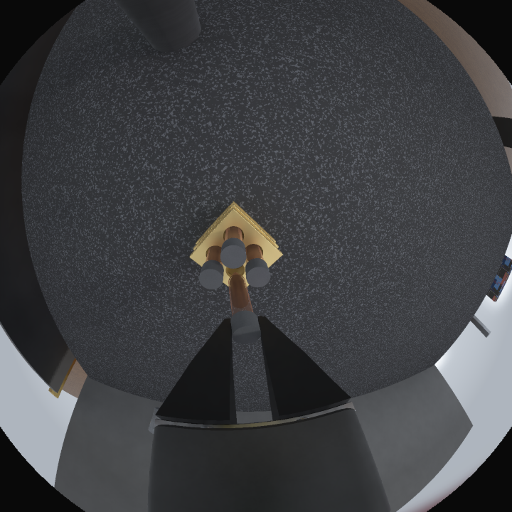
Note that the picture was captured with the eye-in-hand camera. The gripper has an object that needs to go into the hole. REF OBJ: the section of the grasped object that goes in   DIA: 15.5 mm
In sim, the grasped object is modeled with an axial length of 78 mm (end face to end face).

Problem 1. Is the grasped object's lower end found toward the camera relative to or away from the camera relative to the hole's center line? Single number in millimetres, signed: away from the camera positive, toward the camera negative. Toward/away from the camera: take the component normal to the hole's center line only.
0.0
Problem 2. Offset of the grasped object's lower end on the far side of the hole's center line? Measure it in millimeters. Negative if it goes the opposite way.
0.0
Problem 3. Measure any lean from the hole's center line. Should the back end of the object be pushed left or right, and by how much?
Left, 5°
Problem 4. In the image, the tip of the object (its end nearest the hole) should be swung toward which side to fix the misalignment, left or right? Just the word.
right
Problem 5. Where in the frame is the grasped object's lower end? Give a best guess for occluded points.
(235, 273)
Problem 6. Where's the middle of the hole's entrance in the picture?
(235, 270)
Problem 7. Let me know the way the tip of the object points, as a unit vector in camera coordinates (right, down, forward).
[-0.18, -0.43, 0.88]
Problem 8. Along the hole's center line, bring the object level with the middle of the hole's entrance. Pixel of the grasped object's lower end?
(235, 270)
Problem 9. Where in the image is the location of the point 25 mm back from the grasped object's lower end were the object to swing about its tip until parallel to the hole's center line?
(235, 288)
